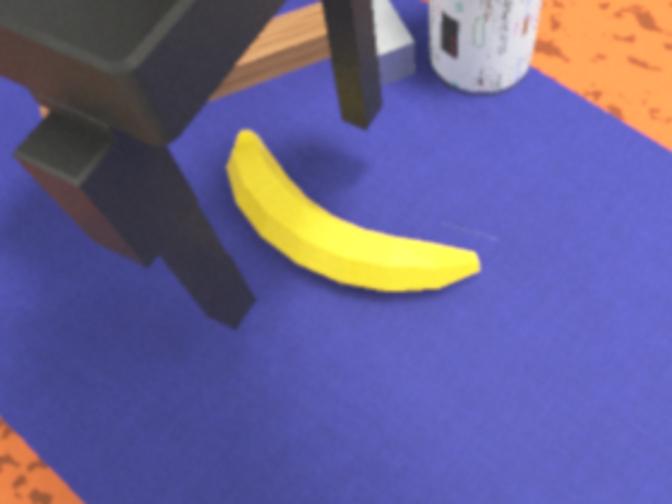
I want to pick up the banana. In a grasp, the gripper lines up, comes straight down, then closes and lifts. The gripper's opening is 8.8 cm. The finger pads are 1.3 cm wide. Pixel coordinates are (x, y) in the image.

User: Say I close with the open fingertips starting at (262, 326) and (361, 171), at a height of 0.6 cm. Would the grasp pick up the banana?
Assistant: Yes
